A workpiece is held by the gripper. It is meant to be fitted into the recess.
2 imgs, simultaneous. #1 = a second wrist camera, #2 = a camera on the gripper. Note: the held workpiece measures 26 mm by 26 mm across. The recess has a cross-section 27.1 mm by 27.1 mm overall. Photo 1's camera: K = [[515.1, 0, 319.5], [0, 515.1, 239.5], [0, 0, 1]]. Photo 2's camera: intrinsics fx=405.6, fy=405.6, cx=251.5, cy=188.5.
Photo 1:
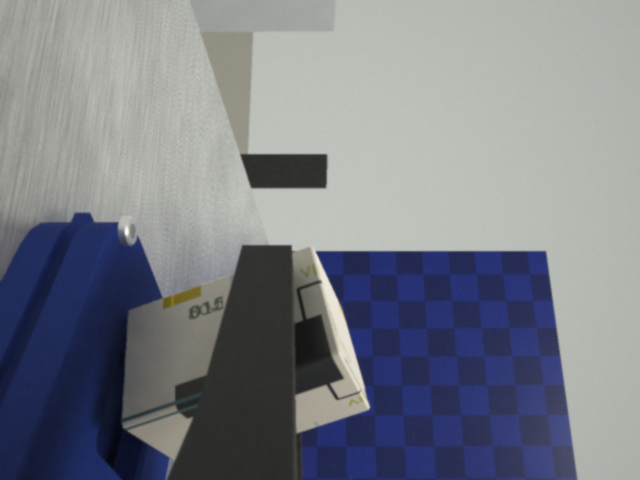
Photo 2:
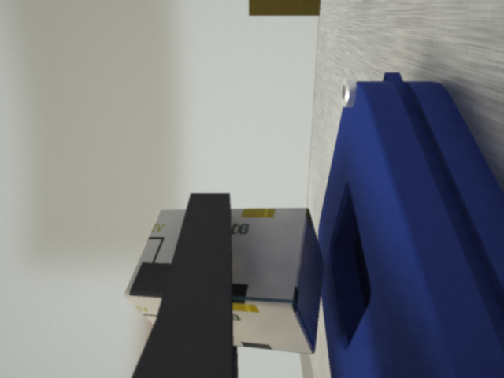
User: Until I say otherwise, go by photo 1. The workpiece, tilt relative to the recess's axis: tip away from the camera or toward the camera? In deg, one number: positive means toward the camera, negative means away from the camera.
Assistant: -10

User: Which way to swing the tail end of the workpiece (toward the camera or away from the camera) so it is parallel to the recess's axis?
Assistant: Away

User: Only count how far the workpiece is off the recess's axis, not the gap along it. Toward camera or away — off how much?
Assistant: 7 mm toward the camera.

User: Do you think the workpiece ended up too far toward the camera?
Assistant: Yes

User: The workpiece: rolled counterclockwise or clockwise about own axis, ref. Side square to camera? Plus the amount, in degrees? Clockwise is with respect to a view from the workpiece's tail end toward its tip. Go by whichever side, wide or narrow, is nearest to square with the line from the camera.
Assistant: Clockwise, 32°
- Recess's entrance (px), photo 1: [134, 406]
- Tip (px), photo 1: [158, 390]
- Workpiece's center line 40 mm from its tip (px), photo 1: [338, 328]
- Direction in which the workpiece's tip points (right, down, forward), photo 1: [-0.94, 0.33, 0.07]
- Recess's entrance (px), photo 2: [345, 266]
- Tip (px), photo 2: [311, 281]
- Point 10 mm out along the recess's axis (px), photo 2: [301, 266]
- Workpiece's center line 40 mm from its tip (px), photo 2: [166, 274]
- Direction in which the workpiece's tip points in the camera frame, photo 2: [0.94, -0.03, -0.34]
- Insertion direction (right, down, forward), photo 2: [1.00, 0.00, 0.00]
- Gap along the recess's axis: 7 mm
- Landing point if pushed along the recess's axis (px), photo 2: [340, 281]
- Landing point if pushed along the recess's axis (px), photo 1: [125, 390]

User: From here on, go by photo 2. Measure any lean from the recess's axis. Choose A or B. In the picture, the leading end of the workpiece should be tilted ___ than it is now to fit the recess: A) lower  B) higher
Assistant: B

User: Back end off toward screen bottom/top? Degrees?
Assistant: Toward screen top, 2°
